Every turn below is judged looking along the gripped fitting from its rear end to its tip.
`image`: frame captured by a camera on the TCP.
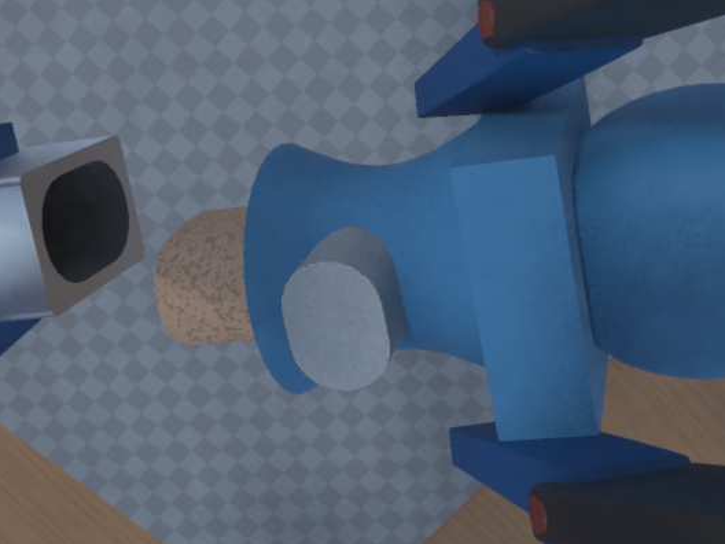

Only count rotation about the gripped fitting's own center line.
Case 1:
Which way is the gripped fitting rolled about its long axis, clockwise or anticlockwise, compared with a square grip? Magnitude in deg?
20° anticlockwise
